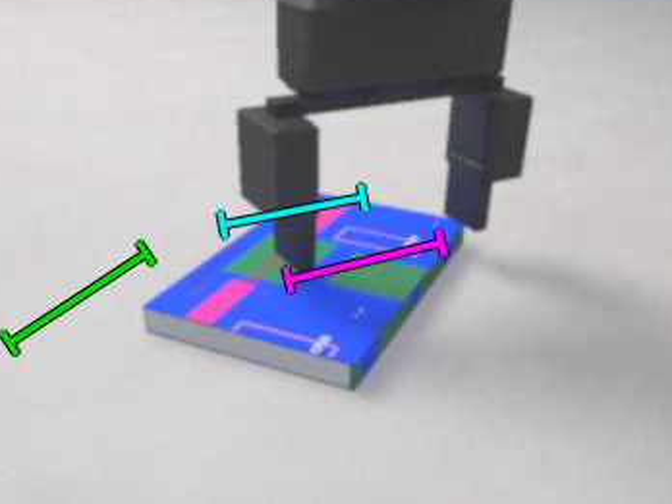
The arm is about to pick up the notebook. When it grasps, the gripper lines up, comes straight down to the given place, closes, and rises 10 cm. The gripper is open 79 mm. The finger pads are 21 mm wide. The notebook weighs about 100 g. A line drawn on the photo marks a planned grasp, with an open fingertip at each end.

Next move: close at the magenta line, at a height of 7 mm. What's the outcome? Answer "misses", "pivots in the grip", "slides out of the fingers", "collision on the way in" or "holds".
collision on the way in
